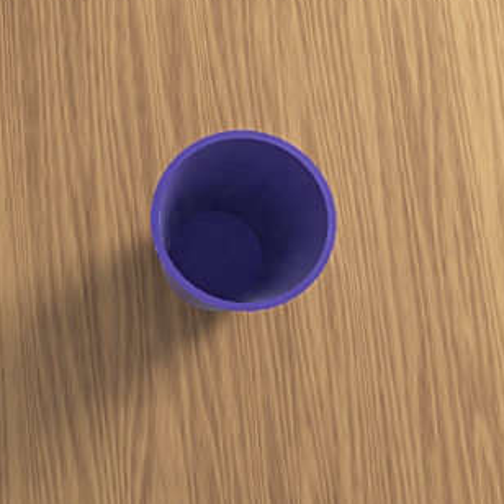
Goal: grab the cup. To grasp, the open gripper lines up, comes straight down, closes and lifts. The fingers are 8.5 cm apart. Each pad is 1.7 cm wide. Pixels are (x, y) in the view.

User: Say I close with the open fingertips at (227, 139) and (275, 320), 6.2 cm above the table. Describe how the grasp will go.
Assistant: It's held firmly, and lifts cleanly.
